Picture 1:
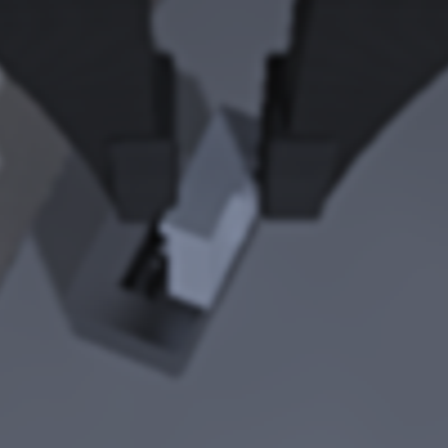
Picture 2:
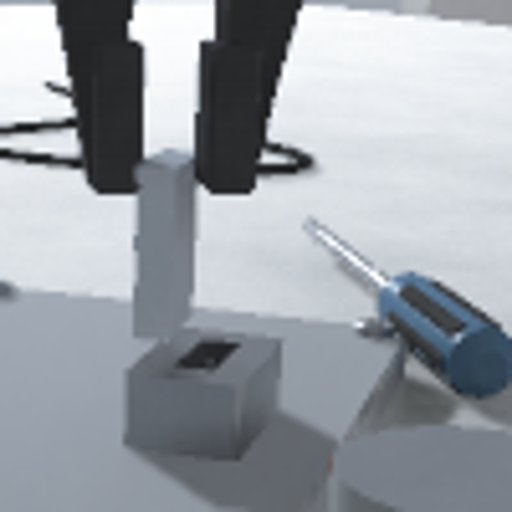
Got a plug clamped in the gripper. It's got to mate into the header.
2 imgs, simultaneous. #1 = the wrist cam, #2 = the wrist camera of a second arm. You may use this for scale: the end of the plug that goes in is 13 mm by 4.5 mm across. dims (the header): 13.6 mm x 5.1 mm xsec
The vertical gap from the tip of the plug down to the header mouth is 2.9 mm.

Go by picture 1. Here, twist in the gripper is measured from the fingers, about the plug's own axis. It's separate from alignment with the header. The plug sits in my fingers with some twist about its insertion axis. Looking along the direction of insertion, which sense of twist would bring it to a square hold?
Counterclockwise
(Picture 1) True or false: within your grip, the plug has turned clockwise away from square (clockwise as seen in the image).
True
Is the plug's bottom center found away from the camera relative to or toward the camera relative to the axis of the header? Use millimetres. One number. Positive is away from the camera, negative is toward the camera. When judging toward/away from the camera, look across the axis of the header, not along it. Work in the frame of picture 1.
-2.3
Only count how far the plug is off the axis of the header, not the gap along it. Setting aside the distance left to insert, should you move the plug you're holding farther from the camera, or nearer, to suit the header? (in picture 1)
Farther
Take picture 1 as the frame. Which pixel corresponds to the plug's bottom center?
(213, 252)
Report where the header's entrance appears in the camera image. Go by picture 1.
(163, 245)
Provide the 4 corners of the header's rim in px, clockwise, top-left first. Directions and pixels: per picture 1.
(169, 188), (210, 205), (158, 303), (117, 286)
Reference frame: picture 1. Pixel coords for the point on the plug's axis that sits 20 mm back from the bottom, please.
(215, 178)
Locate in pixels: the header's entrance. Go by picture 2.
(207, 354)
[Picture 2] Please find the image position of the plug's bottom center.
(163, 328)
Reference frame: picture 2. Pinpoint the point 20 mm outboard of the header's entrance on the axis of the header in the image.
(215, 198)
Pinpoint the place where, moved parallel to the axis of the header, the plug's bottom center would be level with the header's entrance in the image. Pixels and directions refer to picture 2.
(162, 350)
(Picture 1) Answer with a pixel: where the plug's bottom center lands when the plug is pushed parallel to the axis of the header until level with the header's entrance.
(212, 262)
